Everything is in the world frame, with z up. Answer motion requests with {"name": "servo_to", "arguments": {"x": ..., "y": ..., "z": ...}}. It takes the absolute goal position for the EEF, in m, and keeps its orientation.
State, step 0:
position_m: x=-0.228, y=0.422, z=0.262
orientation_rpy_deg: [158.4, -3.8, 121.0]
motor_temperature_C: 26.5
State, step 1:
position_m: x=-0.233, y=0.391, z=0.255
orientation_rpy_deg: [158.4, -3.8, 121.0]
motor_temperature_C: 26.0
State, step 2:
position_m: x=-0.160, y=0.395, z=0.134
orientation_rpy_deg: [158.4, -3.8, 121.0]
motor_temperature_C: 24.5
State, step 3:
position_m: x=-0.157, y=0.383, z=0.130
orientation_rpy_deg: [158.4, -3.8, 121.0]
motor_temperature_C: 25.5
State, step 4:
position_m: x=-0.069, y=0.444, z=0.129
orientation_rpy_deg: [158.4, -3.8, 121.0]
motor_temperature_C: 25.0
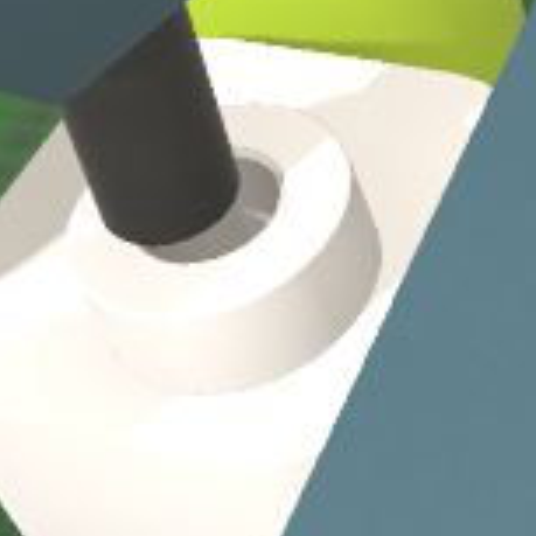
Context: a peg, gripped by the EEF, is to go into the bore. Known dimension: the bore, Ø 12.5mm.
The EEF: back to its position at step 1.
{"name": "servo_to", "arguments": {"x": -0.233, "y": 0.391, "z": 0.255}}

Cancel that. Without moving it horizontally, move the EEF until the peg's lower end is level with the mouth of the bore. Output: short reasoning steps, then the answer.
Now at x=-0.069, y=0.444, z=0.129
Move by x=0.000, y=0.000, z=-0.001
x: -0.069 + 0.000 = -0.069
y: 0.444 + 0.000 = 0.444
z: 0.129 - 0.001 = 0.128
Final answer: {"name": "servo_to", "arguments": {"x": -0.069, "y": 0.444, "z": 0.128}}

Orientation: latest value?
[158.4, -3.8, 121.0]
